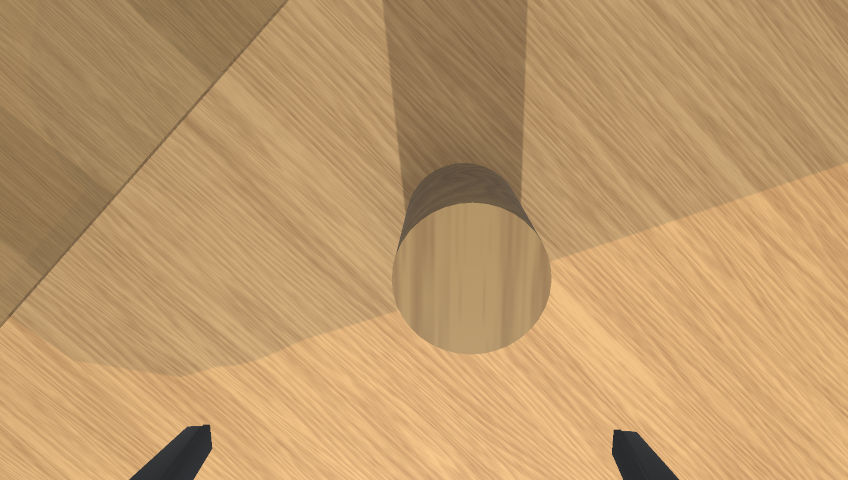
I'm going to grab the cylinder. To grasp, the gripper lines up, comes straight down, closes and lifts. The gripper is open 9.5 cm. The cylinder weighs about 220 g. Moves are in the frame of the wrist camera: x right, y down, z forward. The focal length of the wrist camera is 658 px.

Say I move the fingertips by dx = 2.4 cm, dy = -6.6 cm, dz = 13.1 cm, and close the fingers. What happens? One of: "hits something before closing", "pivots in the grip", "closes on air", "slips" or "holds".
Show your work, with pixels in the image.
Open fingertips: [361, 196] and [580, 196]
Their height above the table: 8.4 cm
Way in: clear.
The fingers overlap it by 2.7 cm from their tips.
They meet a corner or a slope.
That's too steep for friction to hold.
Answer: slips

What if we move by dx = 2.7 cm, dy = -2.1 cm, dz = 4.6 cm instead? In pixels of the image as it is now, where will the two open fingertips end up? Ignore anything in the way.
[347, 324] and [658, 326]

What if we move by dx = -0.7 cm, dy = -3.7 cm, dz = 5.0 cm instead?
[242, 271] and [545, 273]
